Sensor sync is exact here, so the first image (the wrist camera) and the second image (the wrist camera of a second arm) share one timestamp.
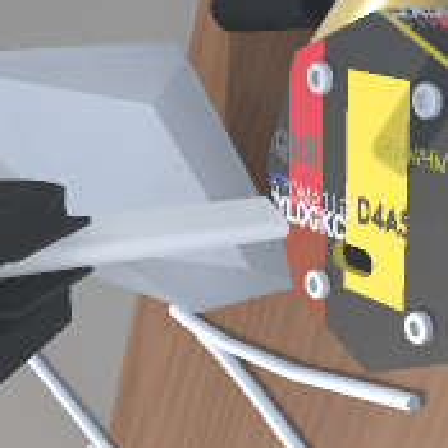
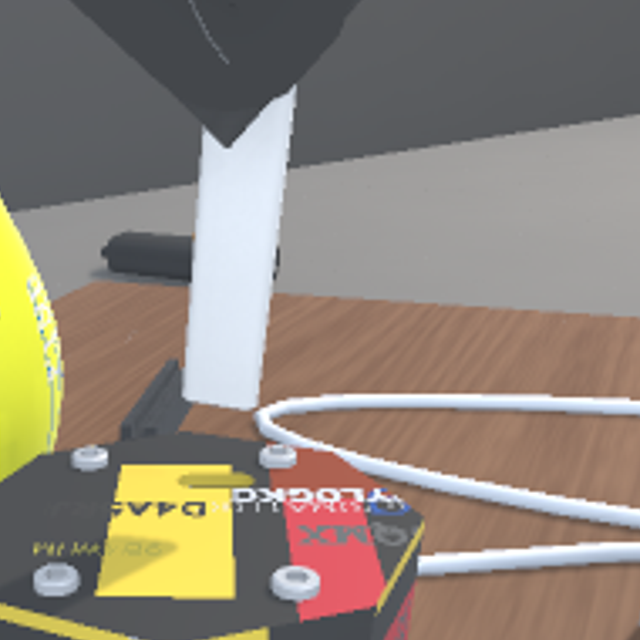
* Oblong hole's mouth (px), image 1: (352, 259)
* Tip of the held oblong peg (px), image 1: (275, 216)
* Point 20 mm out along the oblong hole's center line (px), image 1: (243, 282)
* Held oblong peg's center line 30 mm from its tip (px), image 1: (69, 242)
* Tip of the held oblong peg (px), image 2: (219, 401)
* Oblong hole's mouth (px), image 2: (215, 480)
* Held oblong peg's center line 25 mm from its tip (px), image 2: (242, 174)
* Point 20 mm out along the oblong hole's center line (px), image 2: (218, 332)
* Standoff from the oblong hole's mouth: 14 mm
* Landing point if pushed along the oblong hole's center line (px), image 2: (216, 510)
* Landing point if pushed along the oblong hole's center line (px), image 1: (353, 204)
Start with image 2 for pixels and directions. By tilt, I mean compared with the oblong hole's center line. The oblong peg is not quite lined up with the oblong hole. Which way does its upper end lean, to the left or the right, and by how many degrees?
To the right, 4°
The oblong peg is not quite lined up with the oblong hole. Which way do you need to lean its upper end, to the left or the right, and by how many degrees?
To the left, 4°
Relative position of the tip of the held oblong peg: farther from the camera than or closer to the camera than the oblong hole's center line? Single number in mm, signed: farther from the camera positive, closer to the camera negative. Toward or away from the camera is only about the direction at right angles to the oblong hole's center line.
-9
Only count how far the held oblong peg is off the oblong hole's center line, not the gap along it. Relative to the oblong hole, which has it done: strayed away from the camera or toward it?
toward
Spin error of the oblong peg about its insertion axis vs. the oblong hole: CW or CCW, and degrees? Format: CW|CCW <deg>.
CW 18
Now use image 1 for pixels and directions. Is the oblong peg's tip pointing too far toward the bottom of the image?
Yes
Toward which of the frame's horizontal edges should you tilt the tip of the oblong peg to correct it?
Toward the top edge
